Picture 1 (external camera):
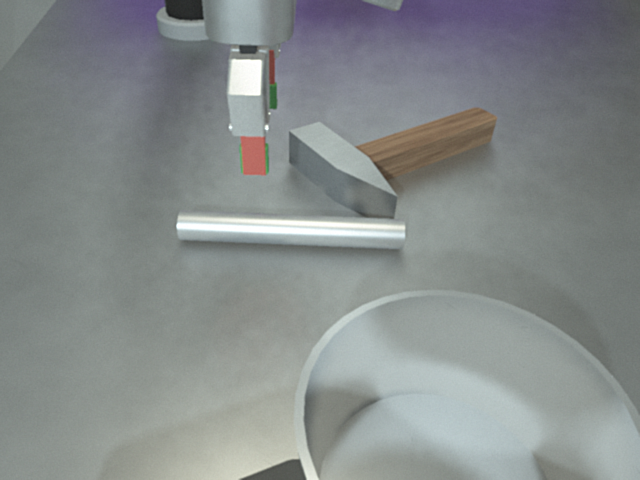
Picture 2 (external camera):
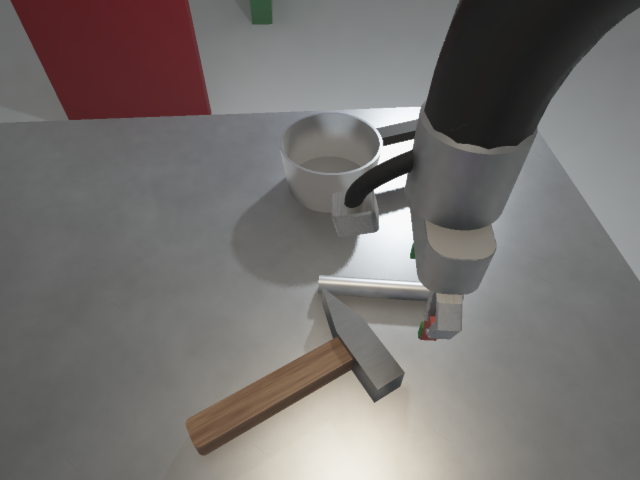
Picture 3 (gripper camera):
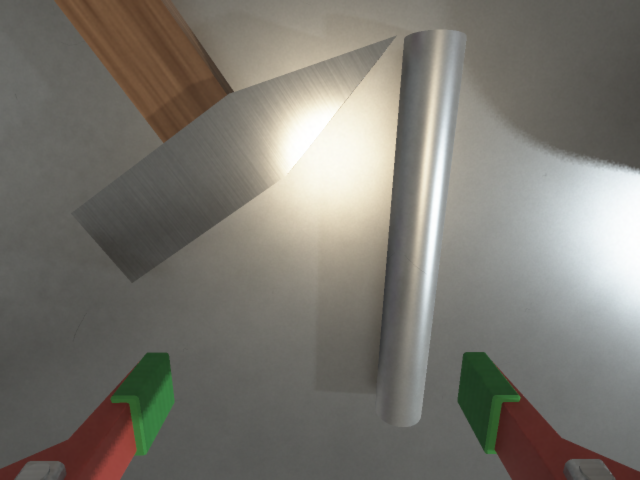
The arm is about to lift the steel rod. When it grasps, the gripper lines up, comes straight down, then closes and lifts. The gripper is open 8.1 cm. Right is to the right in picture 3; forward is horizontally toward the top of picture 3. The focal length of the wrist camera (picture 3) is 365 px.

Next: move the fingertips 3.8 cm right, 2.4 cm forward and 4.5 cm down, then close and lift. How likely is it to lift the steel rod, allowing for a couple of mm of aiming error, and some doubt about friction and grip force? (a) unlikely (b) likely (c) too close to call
c
